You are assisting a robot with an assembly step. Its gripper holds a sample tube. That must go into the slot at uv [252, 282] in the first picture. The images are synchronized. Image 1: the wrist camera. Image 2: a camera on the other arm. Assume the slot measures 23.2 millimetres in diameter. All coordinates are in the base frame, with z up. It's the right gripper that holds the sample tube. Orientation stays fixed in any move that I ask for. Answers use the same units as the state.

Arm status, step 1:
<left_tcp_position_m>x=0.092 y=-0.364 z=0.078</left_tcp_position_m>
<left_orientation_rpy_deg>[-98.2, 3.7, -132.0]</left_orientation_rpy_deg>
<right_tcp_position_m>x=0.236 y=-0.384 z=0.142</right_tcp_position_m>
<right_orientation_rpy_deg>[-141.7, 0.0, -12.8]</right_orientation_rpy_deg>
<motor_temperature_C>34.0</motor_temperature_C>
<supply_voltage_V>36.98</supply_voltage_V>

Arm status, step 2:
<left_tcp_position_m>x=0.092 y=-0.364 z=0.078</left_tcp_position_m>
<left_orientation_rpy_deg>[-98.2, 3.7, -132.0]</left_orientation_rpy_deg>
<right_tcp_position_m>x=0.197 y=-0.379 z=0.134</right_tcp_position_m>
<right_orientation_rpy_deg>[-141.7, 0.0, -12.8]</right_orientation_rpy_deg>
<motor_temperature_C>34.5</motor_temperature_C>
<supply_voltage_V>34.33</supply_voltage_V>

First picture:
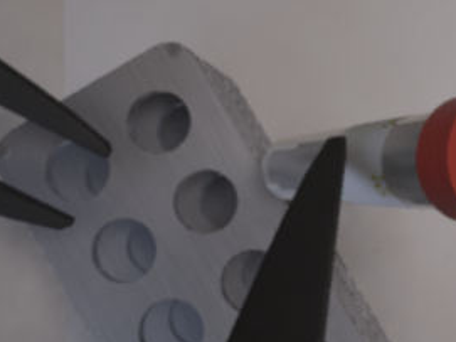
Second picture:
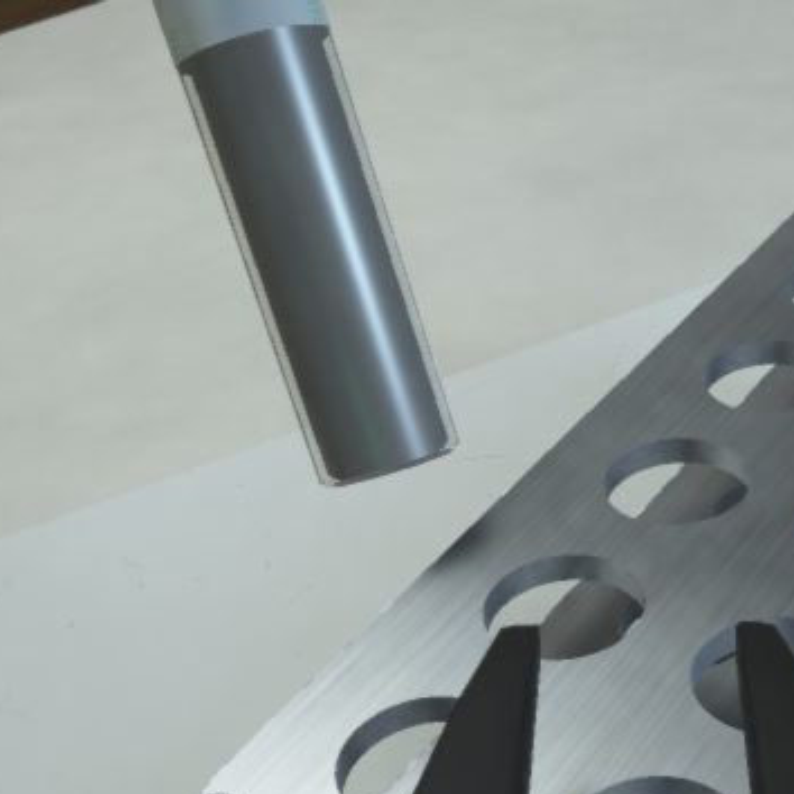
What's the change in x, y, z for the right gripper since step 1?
x=-0.039 y=0.005 z=-0.008
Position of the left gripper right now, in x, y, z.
x=0.092 y=-0.364 z=0.078
